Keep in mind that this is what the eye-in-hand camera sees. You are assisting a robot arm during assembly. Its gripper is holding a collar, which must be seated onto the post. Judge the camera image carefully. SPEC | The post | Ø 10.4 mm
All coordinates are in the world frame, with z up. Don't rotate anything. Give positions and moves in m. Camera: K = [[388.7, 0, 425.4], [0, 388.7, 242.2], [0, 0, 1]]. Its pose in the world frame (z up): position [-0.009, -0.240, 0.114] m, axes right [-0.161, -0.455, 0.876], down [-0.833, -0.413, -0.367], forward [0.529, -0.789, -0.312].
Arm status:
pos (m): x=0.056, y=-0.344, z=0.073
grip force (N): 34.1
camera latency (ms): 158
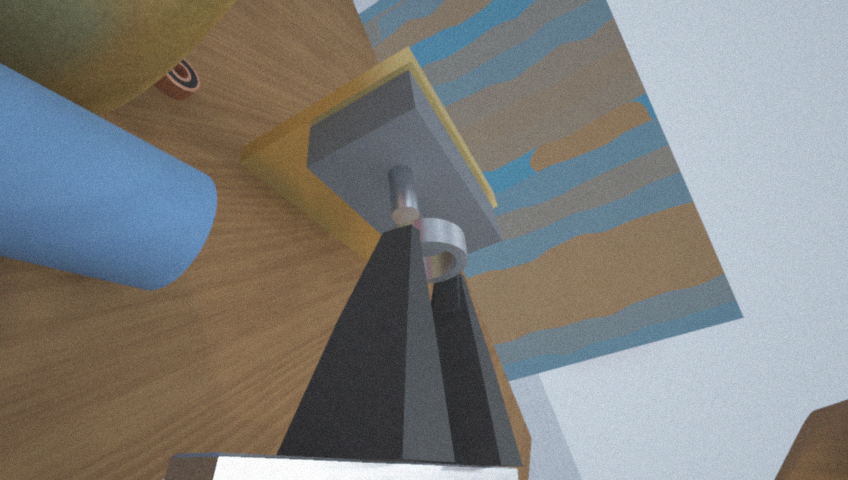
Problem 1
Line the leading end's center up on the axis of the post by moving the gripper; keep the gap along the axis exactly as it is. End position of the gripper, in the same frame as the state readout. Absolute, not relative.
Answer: x=0.056, y=-0.344, z=0.067
